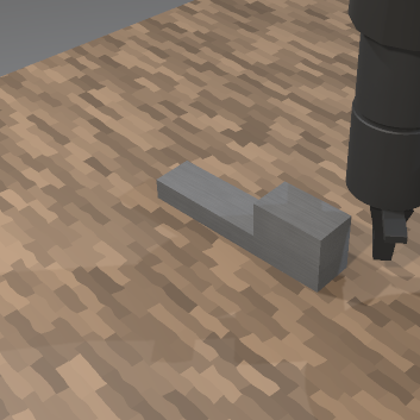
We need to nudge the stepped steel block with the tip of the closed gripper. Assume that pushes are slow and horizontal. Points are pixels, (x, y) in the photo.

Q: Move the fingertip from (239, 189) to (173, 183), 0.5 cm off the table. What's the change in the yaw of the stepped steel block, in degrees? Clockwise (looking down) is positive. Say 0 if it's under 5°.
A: -12
